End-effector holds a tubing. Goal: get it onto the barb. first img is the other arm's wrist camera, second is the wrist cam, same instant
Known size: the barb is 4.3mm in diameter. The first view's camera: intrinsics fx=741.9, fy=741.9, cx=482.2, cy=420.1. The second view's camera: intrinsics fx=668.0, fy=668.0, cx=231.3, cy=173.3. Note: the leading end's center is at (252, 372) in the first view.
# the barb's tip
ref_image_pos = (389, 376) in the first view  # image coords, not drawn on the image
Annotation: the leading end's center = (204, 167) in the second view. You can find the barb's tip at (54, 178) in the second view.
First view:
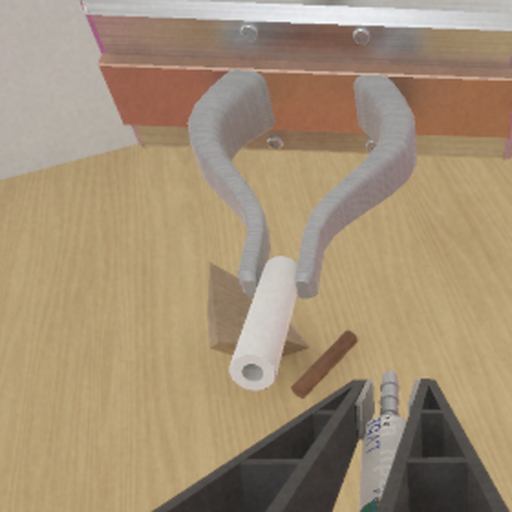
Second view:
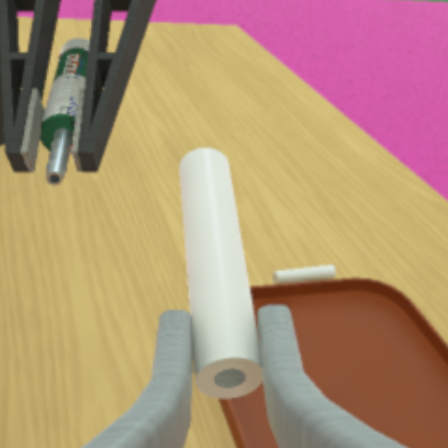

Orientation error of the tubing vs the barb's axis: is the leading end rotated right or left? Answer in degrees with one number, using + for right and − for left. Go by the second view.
-1

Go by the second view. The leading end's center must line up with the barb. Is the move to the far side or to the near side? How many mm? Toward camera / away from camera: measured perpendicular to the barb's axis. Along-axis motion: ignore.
far side, 5.0 mm

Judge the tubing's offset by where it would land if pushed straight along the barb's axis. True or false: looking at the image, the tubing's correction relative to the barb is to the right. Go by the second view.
False

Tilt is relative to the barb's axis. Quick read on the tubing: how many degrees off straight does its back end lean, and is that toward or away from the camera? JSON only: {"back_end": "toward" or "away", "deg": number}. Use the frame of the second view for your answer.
{"back_end": "away", "deg": 7}

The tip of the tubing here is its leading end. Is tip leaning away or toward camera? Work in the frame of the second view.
toward

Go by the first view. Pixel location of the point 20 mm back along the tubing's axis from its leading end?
(266, 327)

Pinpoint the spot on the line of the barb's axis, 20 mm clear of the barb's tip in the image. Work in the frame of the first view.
(390, 323)

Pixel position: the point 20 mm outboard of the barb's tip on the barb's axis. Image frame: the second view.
(41, 239)

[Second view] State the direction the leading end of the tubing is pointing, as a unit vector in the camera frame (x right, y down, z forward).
[-0.11, -0.63, 0.77]

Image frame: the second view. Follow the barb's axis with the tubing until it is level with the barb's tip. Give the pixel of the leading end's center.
(203, 163)

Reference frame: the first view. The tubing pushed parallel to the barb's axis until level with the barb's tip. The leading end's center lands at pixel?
(251, 376)
